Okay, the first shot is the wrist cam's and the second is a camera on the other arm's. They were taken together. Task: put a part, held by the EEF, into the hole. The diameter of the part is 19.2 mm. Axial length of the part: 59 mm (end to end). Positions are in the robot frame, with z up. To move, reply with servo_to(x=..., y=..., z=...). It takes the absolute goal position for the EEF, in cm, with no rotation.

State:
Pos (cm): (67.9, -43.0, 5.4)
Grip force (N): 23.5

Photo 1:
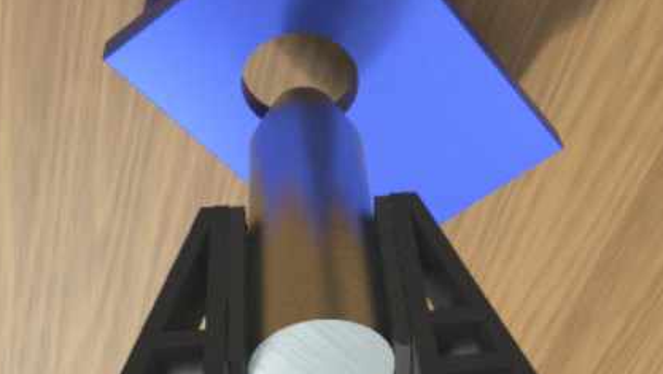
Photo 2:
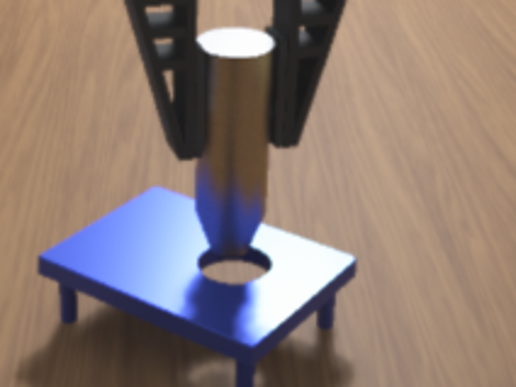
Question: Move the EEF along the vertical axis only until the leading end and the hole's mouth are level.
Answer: servo_to(x=67.9, y=-43.0, z=5.1)
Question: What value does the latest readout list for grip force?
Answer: 23.5 N
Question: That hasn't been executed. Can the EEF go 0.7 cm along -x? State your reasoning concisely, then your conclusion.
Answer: Now at (67.9, -43.0, 5.4)
Move by (-0.7, 0.0, 0.0)
x: 67.9 - 0.7 = 67.2
y: -43.0 + 0.0 = -43.0
z: 5.4 + 0.0 = 5.4
Answer: servo_to(x=67.2, y=-43.0, z=5.4)
